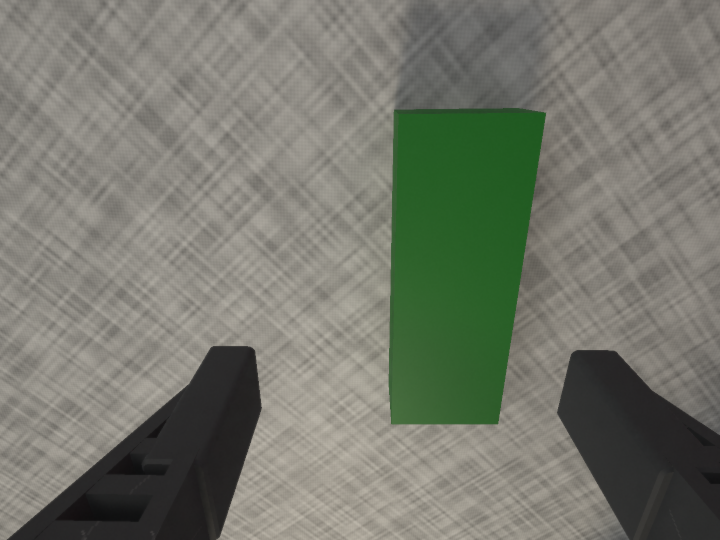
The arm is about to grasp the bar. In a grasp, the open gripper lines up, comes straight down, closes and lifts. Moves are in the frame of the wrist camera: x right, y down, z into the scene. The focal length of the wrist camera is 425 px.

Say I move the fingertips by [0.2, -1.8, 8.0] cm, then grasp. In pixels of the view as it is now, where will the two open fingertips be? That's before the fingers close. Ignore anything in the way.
[310, 285] and [475, 287]

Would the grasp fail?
Yes.

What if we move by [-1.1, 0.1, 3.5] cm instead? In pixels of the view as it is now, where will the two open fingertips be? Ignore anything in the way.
[249, 352] and [471, 354]

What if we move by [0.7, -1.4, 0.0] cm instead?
[290, 318] and [594, 321]
